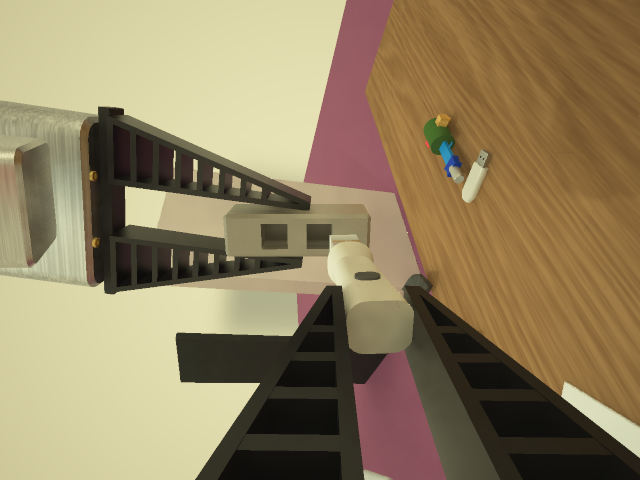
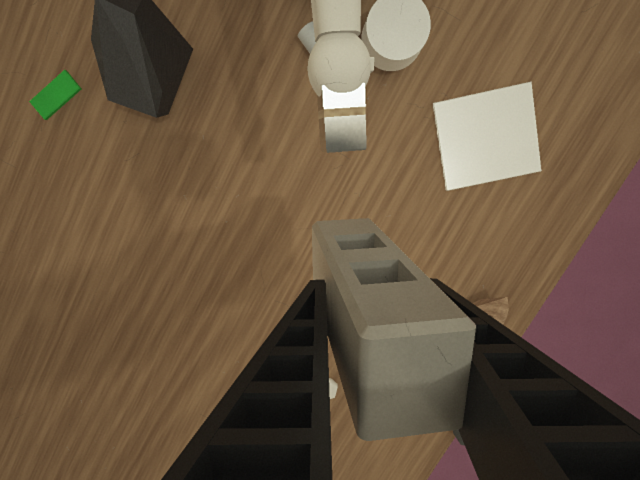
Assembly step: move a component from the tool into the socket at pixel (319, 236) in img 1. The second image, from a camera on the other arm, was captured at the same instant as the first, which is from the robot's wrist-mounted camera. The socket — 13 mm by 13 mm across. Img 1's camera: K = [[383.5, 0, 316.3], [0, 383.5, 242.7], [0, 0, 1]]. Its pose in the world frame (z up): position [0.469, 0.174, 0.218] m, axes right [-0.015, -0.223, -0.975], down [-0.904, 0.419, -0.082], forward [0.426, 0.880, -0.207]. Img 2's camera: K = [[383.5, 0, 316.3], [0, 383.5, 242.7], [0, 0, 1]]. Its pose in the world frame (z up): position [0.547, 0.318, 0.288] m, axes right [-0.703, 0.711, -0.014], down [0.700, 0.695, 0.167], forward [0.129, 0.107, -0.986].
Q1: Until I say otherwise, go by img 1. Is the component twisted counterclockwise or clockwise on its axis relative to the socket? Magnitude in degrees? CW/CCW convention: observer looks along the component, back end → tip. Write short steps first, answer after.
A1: Across its tip, its midline runs from [329, 247] to [354, 247]
Matched to the socket, that would run from [329, 247] to [354, 247]
So it's rolled about 0°
=> 0 degrees

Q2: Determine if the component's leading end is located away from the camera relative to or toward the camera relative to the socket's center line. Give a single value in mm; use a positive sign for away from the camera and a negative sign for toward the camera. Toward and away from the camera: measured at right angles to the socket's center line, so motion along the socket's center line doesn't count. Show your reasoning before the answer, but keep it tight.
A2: Img 1: tip at [342, 247], socket at [319, 236]
Img 2: tip at [342, 150], socket at [359, 241]
Let g be the gap along the axis, d the offset away from img 1's camera, and s the offset to the right in img 1
s ≈ 9.8 mm
In img 1 it looks 4.9 mm out along the axis: 0.3 g + 0.95 d - 0.08 s = 4.9
In img 2 it looks 26.3 mm out along the axis: 0.95 g + 0.12 d + 0.3 s = 26.3
Solving: g = 24.8 mm, d = -1.9 mm
=> -1.9

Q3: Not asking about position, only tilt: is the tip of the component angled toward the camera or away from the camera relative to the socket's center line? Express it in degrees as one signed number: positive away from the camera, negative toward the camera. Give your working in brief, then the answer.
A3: If it were straight, the component would be seen about 19° from end-on
It's seen about 18° from end-on
Its back end leans 19 - 18 = 1° toward the camera, so its tip points away from the camera
=> 1

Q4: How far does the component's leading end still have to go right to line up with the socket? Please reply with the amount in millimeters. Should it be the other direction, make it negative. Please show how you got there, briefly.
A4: Tip at [342, 247], socket at [319, 236]
Gap along the axis ≈ 24.8 mm
Pushed straight in, it lands at [338, 230]
Its miss has a component of 19.9 px right
Scale that way ≈ 2.03 px/mm
Offset = 19.9 / 2.03 = 9.8 mm
=> -9.8

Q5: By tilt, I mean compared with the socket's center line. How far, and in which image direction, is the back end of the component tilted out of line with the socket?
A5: 4° to the right

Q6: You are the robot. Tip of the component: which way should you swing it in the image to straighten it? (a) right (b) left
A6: a
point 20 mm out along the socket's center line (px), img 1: [320, 250]
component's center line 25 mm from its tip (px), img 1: [351, 266]
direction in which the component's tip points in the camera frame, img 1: [-0.07, -0.28, 0.96]
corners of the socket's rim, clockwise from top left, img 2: [333, 235], [374, 233], [387, 247], [341, 250]
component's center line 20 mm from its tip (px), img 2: [339, 77]
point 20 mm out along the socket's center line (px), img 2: [360, 171]
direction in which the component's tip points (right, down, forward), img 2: [0.07, 0.96, 0.27]
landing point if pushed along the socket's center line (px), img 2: [342, 232]
